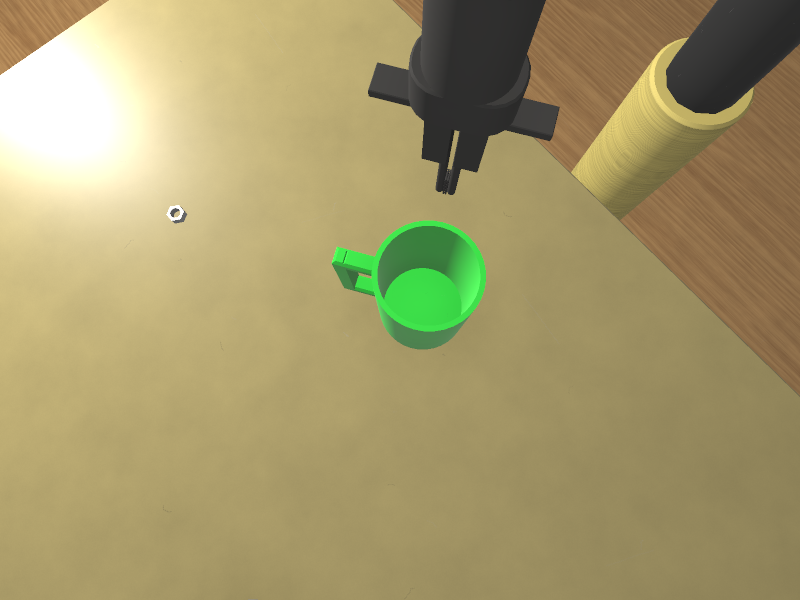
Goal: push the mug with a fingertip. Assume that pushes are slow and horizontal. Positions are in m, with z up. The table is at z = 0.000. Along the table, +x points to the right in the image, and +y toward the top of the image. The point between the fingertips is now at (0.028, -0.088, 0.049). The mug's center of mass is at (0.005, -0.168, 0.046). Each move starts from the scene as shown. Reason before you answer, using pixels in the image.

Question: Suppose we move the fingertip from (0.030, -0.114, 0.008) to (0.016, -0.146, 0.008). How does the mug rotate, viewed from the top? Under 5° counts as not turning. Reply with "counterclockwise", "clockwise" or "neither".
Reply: Center of mass: (416, 292)
Path: (443, 238) to (427, 275)
The line of the push goes through the center of mass.
That leaves almost no lever to turn it.
Answer: neither

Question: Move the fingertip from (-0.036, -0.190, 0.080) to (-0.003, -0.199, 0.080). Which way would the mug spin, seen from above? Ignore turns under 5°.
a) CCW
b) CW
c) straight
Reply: Center of mass: (416, 292)
Path: (354, 313) to (404, 327)
Looking along the push, its line passes 0.032 m right of the center of mass.
Pushing on the right turns it counterclockwise.
Answer: a
